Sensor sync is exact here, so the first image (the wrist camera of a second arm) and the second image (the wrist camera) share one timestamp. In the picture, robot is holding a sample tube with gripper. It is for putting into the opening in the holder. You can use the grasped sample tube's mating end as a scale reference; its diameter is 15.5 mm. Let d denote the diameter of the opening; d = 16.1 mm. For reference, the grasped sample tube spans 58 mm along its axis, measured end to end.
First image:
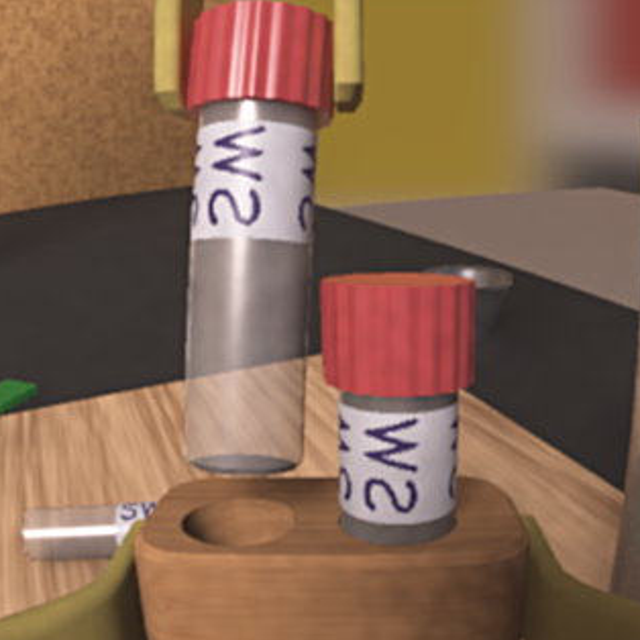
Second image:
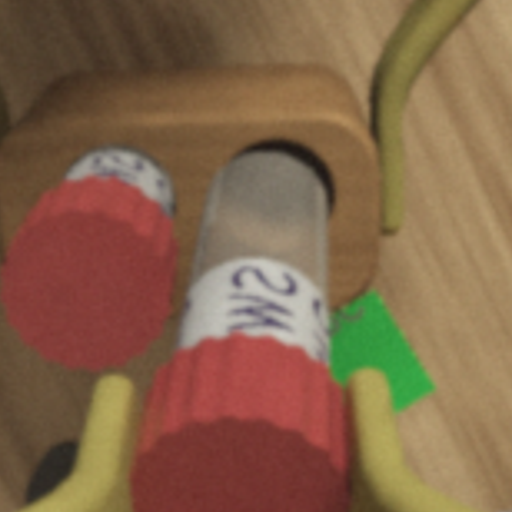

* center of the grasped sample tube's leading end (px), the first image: x=243, y=464
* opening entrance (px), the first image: x=238, y=520
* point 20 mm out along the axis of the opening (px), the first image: x=230, y=378
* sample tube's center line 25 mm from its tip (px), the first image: x=250, y=271
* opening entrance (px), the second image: x=277, y=195
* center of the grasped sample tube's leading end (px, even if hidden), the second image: x=266, y=204
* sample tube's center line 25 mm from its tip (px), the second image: x=256, y=305
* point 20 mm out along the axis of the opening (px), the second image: x=279, y=246
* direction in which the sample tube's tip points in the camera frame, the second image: [0.02, -0.41, 0.91]
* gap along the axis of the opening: 8.8 mm
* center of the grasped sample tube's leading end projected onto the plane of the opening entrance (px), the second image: x=265, y=184
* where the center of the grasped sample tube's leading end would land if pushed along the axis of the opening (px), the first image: x=247, y=525
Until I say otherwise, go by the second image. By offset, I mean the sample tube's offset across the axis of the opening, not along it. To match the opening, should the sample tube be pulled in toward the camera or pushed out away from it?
Pushed out
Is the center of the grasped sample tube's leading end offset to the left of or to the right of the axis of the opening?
left
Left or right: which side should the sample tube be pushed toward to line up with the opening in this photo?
right
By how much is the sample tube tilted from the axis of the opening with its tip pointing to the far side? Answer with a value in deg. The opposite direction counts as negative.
-8
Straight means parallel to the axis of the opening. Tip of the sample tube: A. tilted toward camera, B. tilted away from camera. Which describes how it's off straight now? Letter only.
A
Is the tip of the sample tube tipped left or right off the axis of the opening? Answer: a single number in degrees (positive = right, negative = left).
3
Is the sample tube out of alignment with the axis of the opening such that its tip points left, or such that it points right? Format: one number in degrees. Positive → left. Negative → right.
-3
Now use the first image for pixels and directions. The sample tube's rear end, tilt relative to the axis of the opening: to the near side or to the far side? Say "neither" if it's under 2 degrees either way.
far side
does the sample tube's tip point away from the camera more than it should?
no
